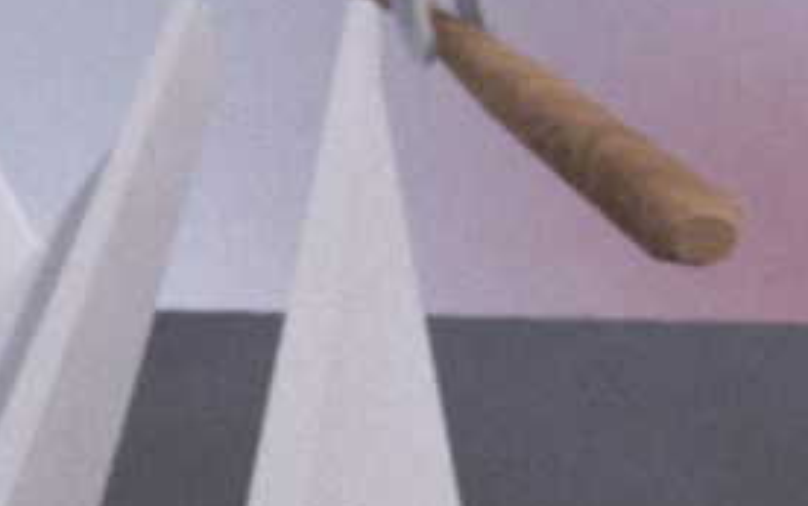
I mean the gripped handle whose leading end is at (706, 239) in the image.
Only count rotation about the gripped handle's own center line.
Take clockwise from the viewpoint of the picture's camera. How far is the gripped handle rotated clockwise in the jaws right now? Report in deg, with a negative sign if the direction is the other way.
29

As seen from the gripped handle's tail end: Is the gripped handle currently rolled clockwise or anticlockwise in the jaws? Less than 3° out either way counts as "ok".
Anticlockwise

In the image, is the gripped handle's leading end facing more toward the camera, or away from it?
Toward
